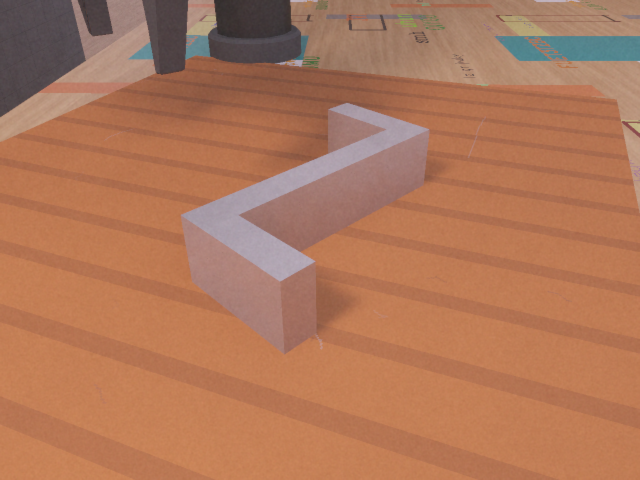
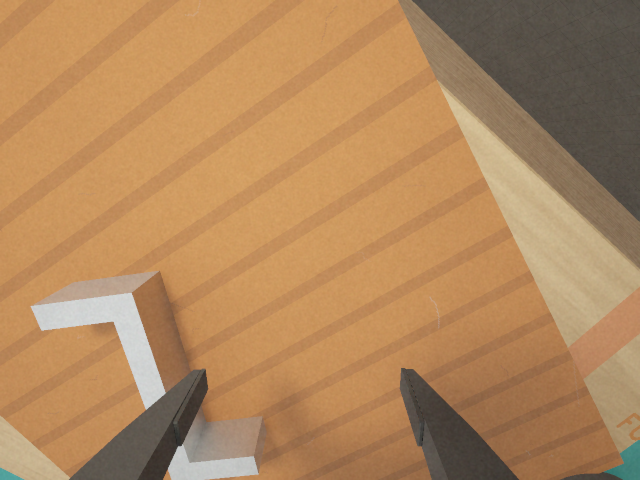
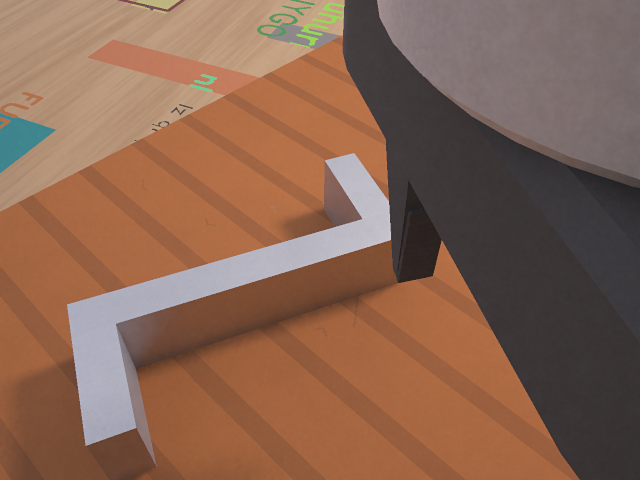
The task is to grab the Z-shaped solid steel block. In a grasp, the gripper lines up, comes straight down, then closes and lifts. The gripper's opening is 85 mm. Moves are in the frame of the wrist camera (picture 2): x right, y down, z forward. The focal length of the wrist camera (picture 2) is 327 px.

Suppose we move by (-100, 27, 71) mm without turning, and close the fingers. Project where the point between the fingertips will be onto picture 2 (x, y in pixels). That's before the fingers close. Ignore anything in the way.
(157, 373)

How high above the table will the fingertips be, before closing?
10 mm

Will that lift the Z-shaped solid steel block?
Yes.

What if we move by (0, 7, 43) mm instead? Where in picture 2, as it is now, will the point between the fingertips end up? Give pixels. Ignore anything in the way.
(307, 359)

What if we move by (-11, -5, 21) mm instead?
(283, 351)

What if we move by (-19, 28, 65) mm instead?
(278, 379)

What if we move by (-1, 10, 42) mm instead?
(305, 363)
